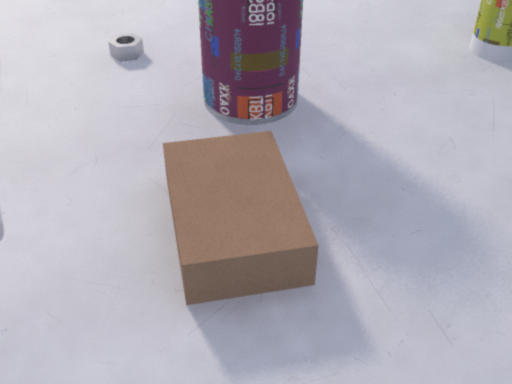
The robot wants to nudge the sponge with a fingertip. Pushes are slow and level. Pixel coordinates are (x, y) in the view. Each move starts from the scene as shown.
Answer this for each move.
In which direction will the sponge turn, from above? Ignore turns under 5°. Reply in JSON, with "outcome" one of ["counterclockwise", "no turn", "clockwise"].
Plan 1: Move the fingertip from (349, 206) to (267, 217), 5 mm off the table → {"outcome": "no turn"}
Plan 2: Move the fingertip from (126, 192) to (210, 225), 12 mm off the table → {"outcome": "counterclockwise"}
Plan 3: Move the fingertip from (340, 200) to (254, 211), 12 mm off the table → {"outcome": "no turn"}
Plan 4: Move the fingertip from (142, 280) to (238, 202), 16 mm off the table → {"outcome": "counterclockwise"}
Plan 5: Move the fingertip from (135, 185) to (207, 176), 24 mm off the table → {"outcome": "clockwise"}
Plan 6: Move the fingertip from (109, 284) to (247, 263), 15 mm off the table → {"outcome": "counterclockwise"}
